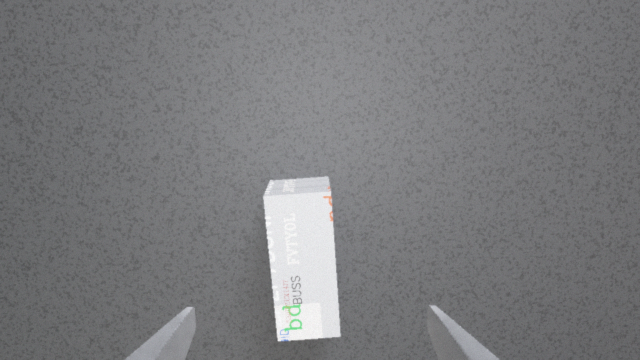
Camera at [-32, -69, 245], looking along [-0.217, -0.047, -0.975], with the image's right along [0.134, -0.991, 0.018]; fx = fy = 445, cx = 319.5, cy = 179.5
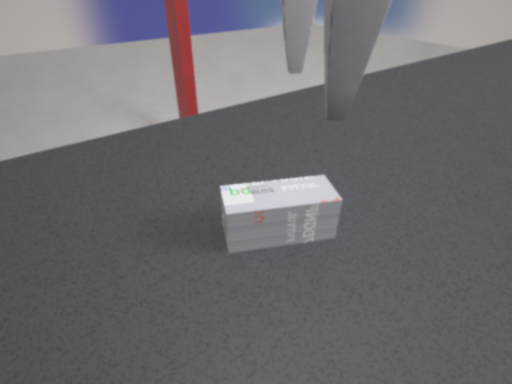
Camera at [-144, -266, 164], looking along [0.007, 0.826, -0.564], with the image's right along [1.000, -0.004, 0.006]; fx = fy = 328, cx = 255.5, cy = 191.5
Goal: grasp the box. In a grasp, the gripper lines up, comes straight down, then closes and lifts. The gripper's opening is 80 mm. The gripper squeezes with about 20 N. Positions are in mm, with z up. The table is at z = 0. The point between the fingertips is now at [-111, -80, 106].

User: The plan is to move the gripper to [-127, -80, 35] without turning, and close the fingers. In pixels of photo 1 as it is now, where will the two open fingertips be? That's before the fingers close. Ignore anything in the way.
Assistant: [229, 272] and [387, 271]

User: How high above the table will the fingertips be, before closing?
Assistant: 35 mm

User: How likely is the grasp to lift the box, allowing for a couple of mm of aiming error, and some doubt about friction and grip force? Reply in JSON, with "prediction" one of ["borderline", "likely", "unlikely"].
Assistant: {"prediction": "borderline"}

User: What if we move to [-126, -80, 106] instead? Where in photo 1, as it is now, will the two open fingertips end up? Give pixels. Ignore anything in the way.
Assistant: [192, 355] and [419, 353]

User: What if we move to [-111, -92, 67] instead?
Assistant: [247, 273] and [432, 272]
